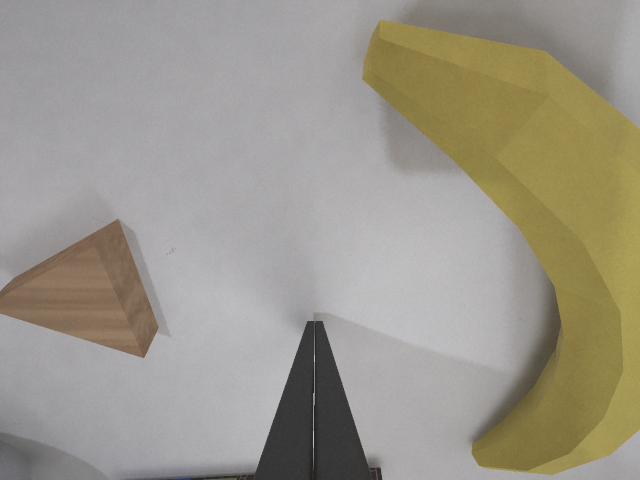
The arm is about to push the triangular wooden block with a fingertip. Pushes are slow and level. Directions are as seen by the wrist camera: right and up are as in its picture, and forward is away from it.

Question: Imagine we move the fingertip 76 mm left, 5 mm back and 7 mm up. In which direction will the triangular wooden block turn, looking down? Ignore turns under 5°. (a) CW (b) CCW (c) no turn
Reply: a
